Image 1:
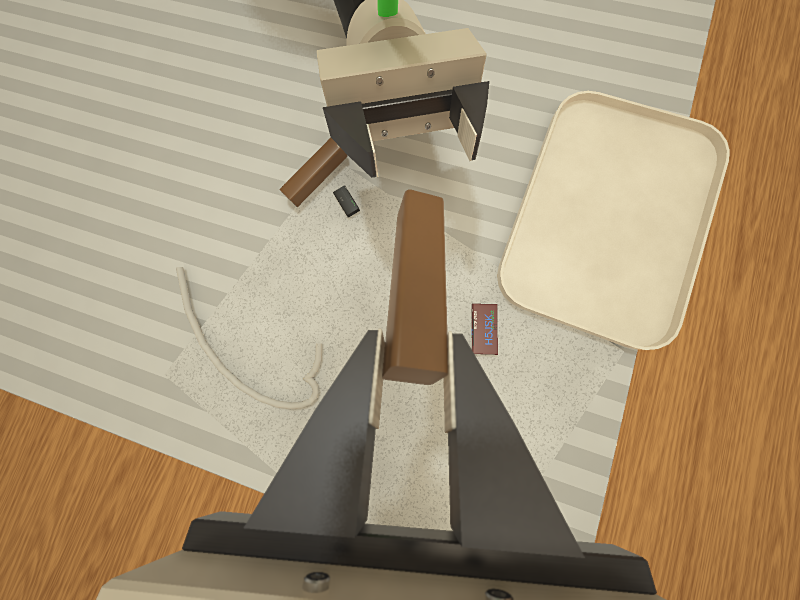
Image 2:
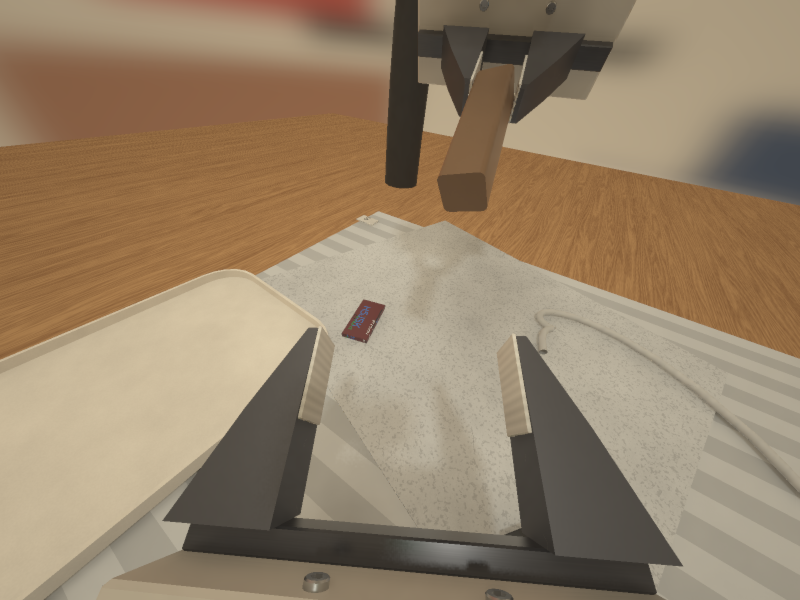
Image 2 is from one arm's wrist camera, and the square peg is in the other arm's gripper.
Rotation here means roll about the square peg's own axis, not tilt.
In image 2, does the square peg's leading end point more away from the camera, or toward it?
Toward

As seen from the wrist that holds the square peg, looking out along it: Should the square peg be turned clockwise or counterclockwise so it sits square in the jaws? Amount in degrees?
16° counterclockwise
